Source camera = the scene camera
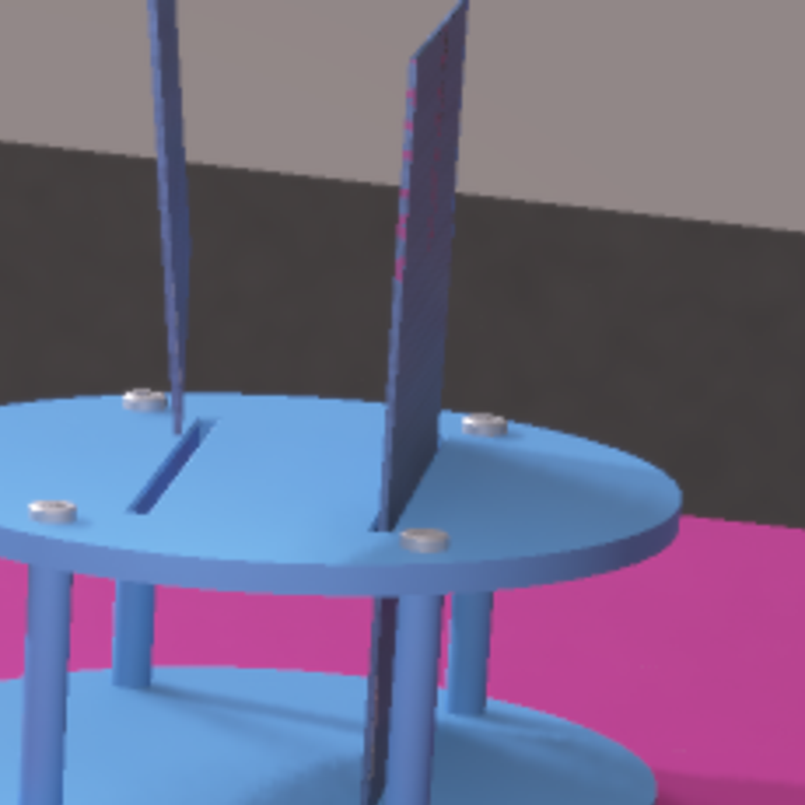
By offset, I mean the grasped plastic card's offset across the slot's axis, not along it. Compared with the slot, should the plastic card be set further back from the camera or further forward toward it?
Further back
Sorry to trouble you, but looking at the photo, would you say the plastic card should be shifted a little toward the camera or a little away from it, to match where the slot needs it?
away
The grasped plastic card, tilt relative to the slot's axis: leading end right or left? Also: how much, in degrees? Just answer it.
Right, 6 deg
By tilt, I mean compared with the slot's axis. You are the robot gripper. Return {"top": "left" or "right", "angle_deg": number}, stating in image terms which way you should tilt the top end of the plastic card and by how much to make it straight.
{"top": "right", "angle_deg": 6}
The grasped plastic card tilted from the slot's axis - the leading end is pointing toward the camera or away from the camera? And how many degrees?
Away, 12 deg
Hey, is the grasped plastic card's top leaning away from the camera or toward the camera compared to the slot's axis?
Toward
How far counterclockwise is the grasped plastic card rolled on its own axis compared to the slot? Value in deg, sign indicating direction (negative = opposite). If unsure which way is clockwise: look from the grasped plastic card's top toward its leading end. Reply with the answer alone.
8
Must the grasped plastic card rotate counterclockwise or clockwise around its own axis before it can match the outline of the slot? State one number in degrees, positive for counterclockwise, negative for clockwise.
-8
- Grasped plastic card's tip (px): [182, 338]
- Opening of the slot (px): [174, 464]
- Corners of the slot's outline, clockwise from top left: [200, 418], [217, 419], [146, 512], [128, 511]
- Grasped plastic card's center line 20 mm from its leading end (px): [172, 170]
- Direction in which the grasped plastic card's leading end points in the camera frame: [0.09, 0.85, 0.53]
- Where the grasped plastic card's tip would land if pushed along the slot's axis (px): [174, 488]
